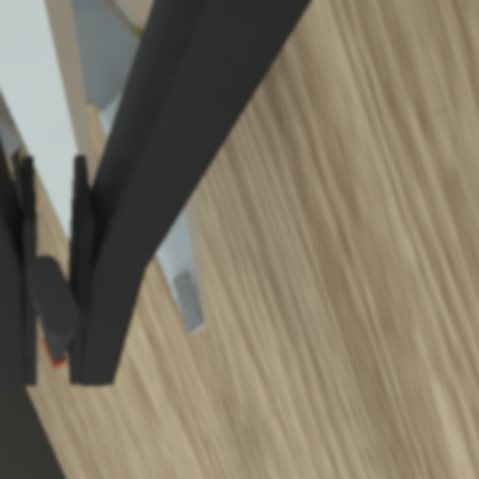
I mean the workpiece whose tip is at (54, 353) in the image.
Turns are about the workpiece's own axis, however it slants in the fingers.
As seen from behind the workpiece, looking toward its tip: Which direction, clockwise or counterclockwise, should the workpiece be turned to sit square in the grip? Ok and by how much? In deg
23.0° clockwise
